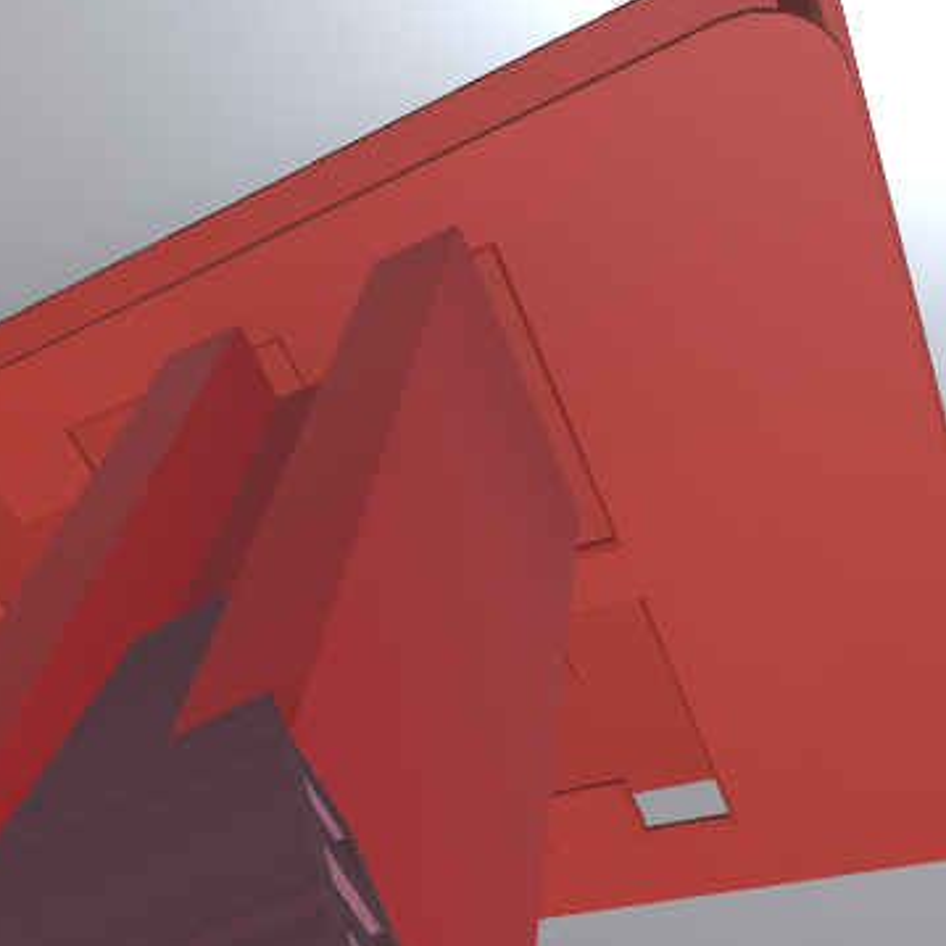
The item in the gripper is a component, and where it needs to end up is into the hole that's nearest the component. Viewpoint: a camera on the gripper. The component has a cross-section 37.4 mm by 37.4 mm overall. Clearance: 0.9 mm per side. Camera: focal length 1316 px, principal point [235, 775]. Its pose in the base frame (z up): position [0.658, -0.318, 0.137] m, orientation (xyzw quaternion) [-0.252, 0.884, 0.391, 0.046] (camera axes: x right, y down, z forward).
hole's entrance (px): [403, 461]
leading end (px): [374, 434]
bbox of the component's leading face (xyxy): [184, 239, 568, 590]
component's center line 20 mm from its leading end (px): [344, 521]
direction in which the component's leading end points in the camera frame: [0.24, -0.66, 0.71]
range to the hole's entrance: 16.8 cm
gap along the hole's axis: 3.1 mm
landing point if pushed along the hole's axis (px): [379, 422]
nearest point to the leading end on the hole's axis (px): [398, 474]
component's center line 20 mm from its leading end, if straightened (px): [337, 524]

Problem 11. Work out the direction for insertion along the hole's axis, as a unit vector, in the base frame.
[0.00, 0.00, -1.00]

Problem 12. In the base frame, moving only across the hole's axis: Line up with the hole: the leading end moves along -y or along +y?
+y

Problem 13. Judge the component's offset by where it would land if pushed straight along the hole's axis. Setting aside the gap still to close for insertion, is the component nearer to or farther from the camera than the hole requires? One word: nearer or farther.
nearer

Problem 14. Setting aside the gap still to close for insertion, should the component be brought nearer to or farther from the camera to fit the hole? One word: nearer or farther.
farther

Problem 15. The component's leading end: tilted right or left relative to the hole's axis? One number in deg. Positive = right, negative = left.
-2

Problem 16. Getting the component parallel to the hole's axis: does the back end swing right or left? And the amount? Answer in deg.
2° left

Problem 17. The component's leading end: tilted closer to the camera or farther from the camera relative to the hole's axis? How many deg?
2° farther

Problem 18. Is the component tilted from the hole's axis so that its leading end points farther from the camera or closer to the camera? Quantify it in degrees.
2° farther

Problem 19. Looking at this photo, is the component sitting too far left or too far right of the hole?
It's sitting too far left.

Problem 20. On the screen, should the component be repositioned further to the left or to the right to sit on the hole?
It should be repositioned further to the right.
